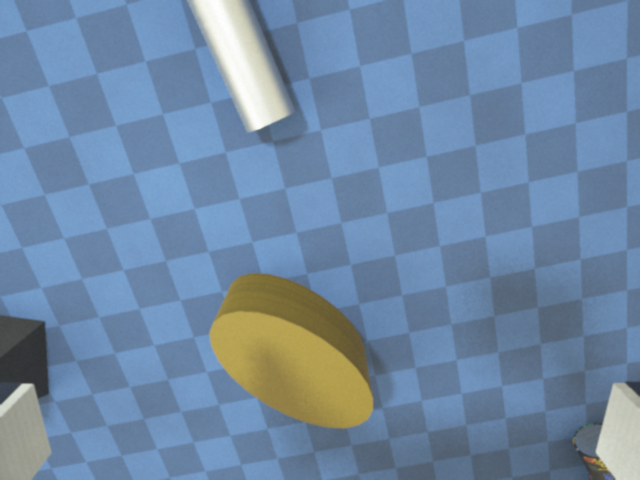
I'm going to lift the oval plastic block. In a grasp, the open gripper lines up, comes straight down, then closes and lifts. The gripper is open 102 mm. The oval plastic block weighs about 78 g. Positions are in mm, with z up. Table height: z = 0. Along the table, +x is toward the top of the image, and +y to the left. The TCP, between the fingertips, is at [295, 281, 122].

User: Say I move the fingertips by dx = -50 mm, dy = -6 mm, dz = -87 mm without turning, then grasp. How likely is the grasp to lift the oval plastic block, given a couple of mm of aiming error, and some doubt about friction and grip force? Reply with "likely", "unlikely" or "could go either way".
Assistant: could go either way
